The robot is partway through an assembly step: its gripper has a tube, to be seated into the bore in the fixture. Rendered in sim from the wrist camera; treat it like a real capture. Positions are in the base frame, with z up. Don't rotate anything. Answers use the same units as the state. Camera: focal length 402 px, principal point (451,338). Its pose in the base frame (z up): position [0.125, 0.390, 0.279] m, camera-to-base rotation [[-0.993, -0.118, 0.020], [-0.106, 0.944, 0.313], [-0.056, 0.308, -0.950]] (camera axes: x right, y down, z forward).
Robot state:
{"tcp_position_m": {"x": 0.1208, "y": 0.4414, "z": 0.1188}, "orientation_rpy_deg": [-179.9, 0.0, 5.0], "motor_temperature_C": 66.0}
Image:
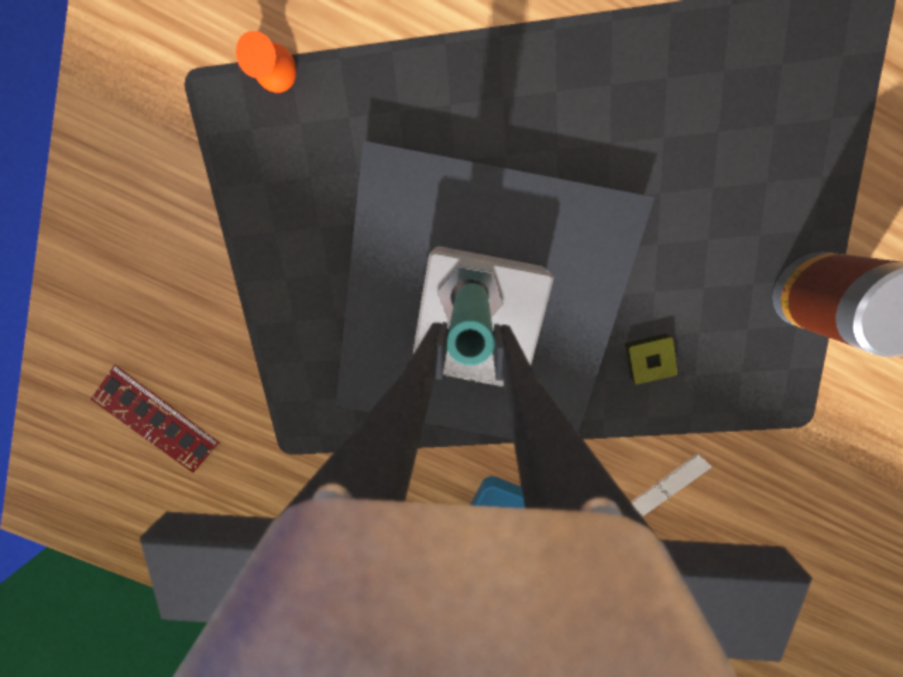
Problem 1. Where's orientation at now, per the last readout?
[-179.9, 0.0, 5.0]
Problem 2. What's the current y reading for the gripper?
0.4414
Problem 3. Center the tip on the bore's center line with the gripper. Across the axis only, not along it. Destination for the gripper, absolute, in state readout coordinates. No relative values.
{"x": 0.1219, "y": 0.4417, "z": 0.1188}
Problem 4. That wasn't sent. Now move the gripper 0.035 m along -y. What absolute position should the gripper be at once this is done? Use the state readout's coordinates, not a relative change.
{"x": 0.1208, "y": 0.4064, "z": 0.1188}
